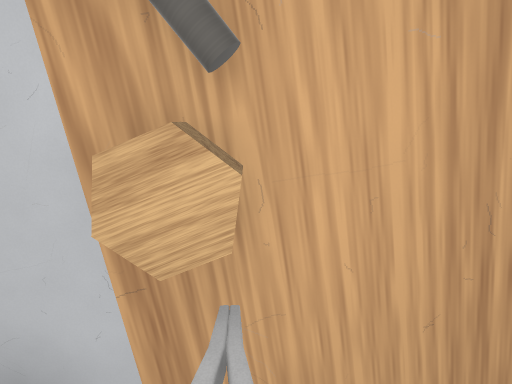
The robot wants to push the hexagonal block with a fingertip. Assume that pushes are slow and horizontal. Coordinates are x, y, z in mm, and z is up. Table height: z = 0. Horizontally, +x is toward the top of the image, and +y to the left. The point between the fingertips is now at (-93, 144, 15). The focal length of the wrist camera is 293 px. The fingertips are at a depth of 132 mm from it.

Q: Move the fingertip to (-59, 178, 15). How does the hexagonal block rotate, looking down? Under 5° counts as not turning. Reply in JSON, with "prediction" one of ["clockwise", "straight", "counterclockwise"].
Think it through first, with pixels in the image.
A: The push goes from (230, 317) to (147, 248).
In the image, it goes mostly left.
The center of mass is at (173, 198).
The push's line passes below the center of mass.
Pushing left, below the center of mass, turns it clockwise.
Answer: {"prediction": "clockwise"}
